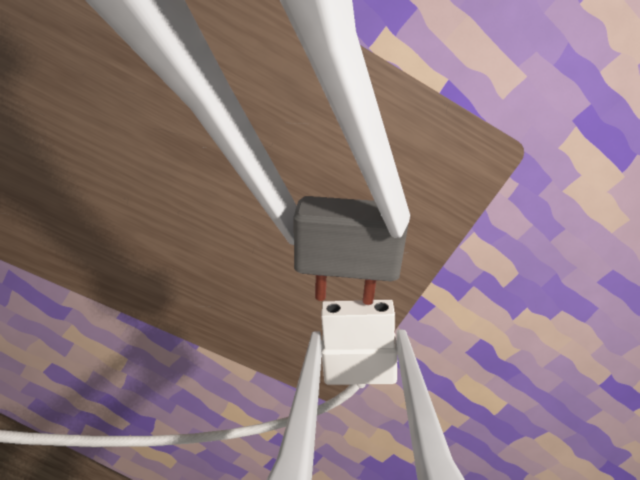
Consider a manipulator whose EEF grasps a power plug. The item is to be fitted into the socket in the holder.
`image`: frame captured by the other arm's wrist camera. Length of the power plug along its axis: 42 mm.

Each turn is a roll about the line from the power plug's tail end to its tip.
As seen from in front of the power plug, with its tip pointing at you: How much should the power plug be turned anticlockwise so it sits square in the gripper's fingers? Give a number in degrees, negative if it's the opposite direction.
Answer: 25.6
